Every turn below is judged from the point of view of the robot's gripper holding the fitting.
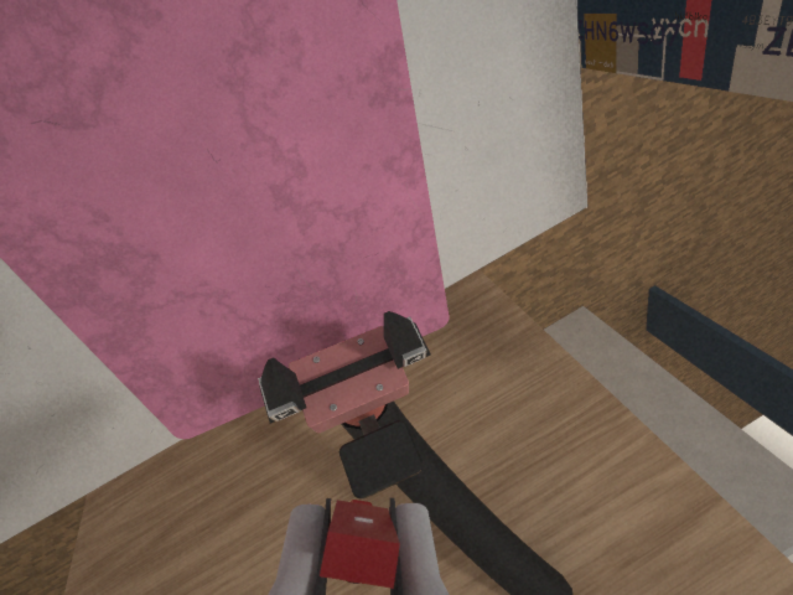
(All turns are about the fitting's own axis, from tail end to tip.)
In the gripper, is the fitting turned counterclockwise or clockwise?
clockwise
